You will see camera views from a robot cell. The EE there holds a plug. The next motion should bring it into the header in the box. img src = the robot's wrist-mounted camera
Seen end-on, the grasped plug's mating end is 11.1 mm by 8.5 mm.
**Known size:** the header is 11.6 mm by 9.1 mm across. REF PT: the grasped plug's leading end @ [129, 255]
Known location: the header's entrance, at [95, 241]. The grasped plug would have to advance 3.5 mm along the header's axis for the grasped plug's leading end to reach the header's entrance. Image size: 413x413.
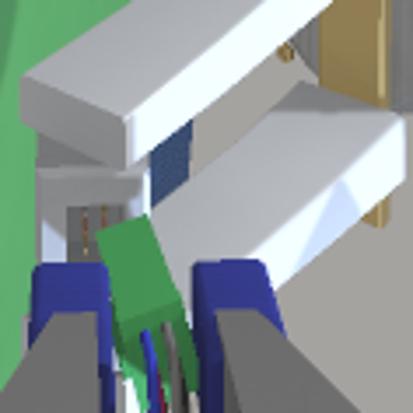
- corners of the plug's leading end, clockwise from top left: [94, 230], [146, 212], [163, 279], [111, 299]
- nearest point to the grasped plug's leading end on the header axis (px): [95, 256]
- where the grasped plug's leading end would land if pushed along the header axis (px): [127, 240]
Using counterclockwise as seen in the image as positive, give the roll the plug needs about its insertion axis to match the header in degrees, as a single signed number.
-14
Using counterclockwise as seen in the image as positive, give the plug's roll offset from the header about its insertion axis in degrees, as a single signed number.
14
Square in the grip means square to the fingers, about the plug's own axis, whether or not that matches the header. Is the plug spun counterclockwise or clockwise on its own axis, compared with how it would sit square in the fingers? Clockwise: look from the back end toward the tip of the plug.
counterclockwise
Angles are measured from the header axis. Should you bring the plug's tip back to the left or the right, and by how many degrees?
The right, 9°
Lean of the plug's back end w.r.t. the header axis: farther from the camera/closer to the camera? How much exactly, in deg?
2° closer
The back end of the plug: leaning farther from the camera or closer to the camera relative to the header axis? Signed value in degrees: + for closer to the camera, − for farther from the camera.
2
